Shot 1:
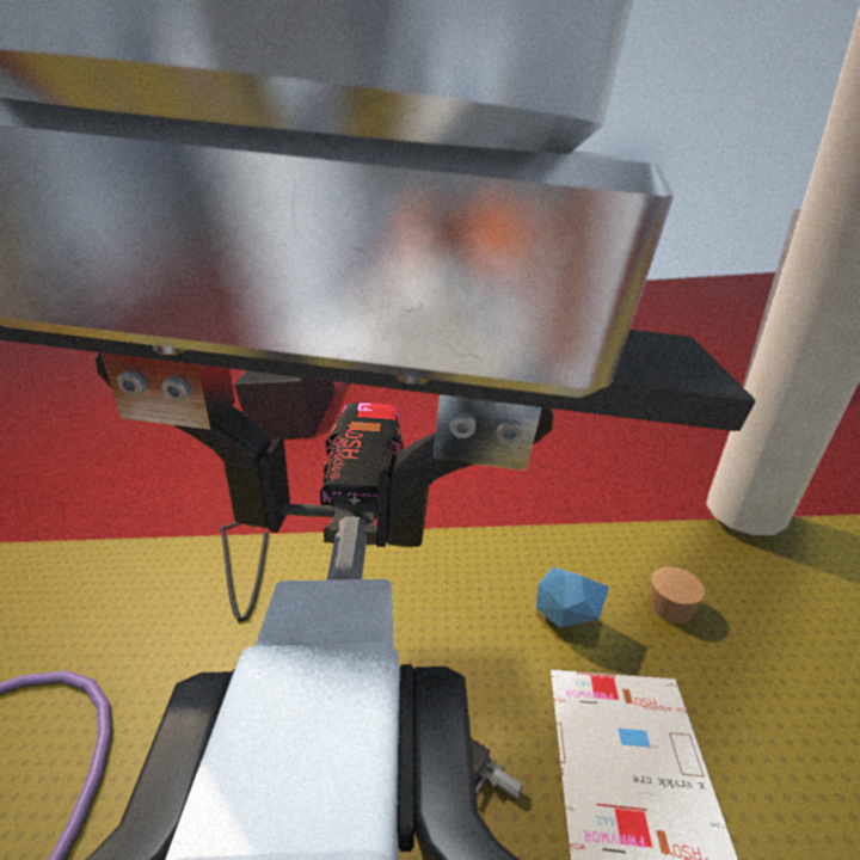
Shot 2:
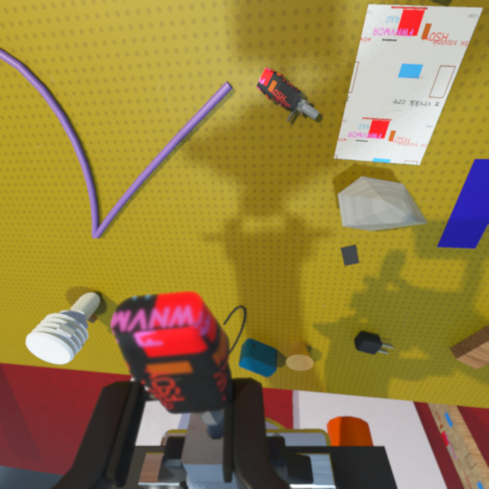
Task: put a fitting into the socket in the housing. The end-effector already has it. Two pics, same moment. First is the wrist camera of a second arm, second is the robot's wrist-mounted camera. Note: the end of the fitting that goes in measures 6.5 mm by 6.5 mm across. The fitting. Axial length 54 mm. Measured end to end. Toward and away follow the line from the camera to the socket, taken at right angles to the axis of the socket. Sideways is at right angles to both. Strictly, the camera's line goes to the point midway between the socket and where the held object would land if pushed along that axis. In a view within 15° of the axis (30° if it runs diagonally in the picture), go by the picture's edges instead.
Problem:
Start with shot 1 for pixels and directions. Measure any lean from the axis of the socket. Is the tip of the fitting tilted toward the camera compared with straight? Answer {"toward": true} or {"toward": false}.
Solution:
{"toward": false}
